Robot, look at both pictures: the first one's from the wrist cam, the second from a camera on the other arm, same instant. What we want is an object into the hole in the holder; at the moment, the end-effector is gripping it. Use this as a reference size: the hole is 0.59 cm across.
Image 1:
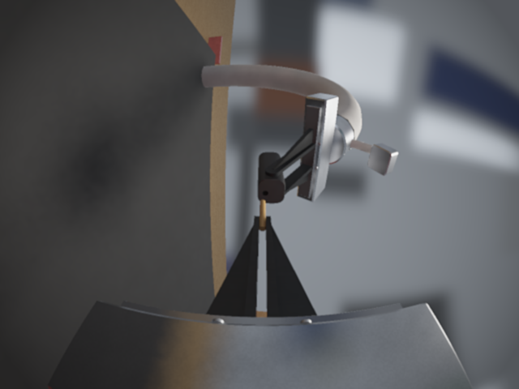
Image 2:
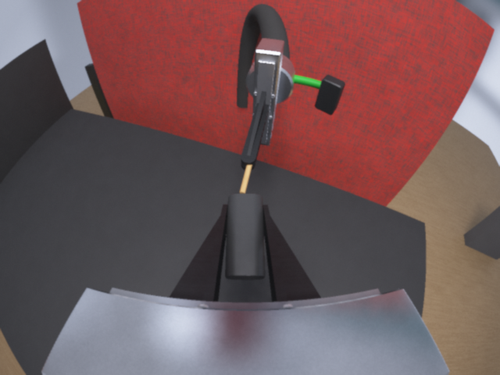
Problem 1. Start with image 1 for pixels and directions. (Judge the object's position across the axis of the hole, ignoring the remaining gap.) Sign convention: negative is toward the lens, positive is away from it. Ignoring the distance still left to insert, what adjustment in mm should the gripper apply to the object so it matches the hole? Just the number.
-1.6
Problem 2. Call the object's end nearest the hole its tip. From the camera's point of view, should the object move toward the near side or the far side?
Toward the near side.
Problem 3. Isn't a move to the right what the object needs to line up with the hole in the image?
Yes
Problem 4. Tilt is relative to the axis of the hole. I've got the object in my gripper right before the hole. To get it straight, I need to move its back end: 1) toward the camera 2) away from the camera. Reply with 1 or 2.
2
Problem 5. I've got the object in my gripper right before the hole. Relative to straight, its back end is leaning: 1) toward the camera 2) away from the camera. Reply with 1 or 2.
1
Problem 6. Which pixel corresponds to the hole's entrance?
(265, 193)
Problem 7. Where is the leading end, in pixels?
(262, 202)
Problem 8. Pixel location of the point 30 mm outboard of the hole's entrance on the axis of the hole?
(265, 213)
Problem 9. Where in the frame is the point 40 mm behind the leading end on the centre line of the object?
(262, 224)
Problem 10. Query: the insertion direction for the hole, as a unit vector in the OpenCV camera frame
[0.01, -0.58, 0.81]
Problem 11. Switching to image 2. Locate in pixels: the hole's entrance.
(243, 203)
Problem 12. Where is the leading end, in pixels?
(242, 193)
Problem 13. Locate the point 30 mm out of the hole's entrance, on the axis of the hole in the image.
(244, 174)
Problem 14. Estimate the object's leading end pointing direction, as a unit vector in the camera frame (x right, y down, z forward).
[-0.20, 0.84, -0.51]
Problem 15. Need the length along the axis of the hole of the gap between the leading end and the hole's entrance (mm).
11.9 mm
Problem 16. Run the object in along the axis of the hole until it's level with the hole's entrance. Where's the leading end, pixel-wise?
(242, 205)
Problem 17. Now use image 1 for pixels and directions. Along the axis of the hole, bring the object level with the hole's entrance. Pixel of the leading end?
(262, 194)
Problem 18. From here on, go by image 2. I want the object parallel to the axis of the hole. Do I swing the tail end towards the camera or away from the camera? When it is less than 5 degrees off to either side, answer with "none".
none
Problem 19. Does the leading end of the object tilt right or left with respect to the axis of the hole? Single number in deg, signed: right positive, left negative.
-11.8
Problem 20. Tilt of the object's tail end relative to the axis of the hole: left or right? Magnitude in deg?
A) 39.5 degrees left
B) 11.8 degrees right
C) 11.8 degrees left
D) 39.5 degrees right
B
